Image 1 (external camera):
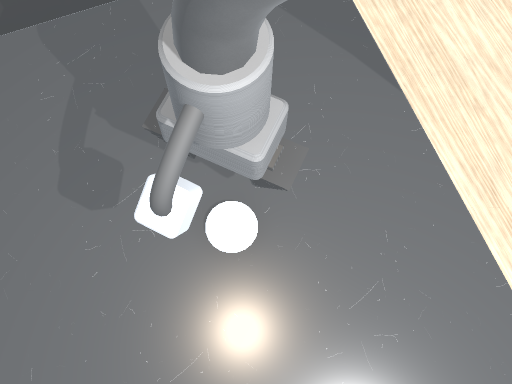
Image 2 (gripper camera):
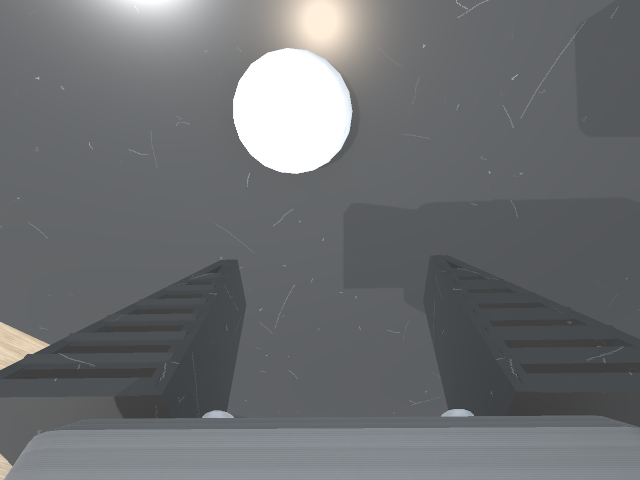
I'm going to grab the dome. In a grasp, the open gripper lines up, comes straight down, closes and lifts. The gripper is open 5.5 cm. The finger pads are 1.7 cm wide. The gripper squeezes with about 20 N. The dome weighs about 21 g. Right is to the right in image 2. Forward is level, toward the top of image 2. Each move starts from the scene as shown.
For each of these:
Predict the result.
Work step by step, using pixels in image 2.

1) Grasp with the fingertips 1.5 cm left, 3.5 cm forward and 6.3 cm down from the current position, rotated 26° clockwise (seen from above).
Open fingertips: (226, 79) and (357, 138)
Their height above the table: 1.6 cm
Way in: clear.
The fingers overlap it by 1.0 cm from their tips.
They meet a corner or a slope.
That's too steep for friction to hold.
Answer: It slips out of the fingers as they lift.

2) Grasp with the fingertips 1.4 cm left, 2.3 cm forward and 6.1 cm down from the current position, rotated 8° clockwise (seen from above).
Open fingertips: (228, 133) and (363, 148)
Their height above the table: 1.8 cm
Way in: clear.
The fingers overlap it by 0.8 cm from their tips.
They meet a corner or a slope.
That's too steep for friction to hold.
Answer: It slips out of the fingers as they lift.
